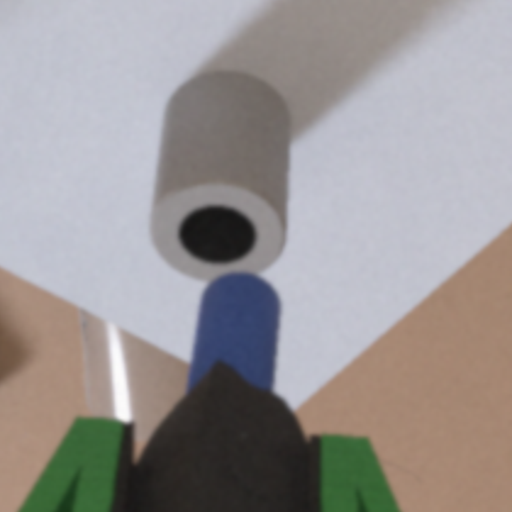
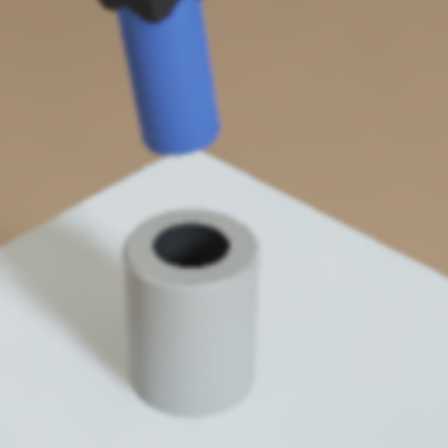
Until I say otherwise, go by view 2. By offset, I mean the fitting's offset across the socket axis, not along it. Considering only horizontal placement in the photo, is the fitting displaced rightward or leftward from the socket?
It's displaced leftward.
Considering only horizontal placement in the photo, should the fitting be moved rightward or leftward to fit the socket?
It should be moved rightward.
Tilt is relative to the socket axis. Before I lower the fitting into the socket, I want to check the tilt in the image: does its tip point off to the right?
Yes
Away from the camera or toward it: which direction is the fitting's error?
Away from the camera.
